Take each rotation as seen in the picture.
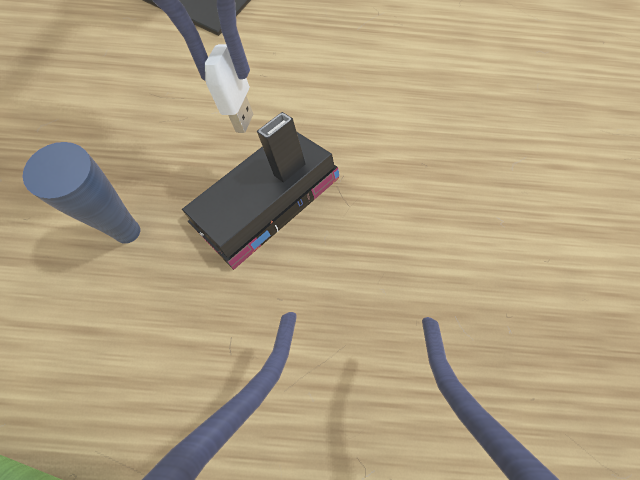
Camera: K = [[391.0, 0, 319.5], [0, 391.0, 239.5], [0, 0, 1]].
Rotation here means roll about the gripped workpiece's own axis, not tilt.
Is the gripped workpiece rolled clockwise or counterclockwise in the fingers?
clockwise
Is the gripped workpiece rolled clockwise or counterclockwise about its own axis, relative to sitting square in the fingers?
clockwise
